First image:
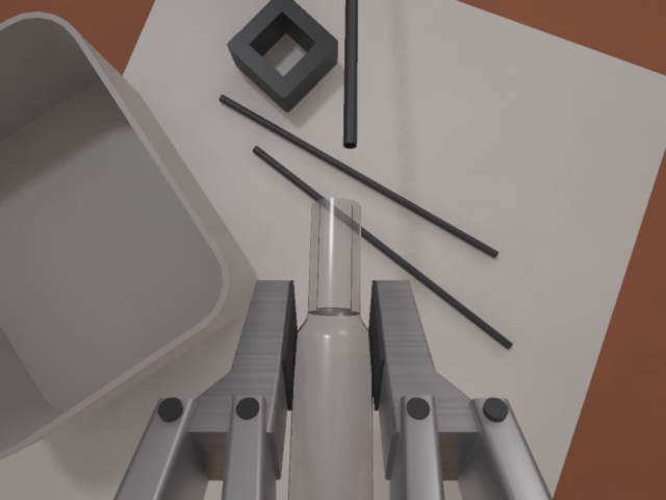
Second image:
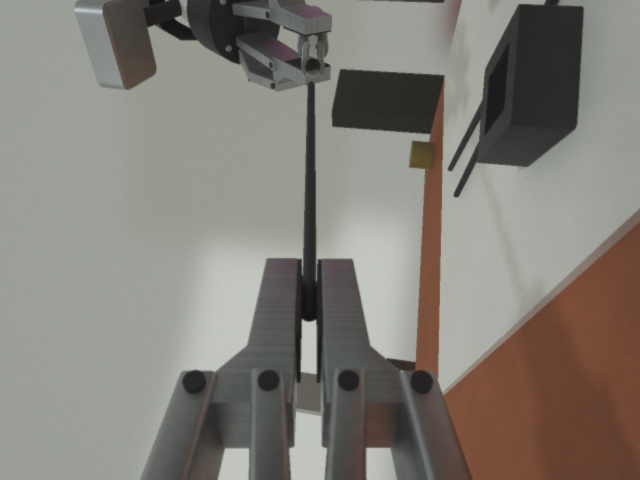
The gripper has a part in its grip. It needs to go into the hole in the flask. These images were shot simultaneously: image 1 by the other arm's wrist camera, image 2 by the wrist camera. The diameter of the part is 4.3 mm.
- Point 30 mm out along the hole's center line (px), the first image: (337, 116)
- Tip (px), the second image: (311, 85)
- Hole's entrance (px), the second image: (313, 66)
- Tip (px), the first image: (350, 145)
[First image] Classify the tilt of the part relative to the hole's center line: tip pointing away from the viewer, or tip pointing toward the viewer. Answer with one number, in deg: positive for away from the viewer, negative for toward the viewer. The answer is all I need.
0.0
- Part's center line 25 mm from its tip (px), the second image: (311, 102)
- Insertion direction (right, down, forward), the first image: [-0.02, 0.97, -0.26]
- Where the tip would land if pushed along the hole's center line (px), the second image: (311, 73)
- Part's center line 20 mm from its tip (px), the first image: (350, 88)
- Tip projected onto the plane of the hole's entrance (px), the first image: (349, 205)
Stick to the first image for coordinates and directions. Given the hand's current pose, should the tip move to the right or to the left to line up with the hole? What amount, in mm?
3.9 mm left
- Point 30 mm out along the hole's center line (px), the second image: (312, 85)
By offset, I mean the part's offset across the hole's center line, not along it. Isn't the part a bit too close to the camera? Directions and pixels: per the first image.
Yes
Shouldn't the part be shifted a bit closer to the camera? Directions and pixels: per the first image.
No
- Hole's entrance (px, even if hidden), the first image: (336, 206)
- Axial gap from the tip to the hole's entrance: 19.4 mm
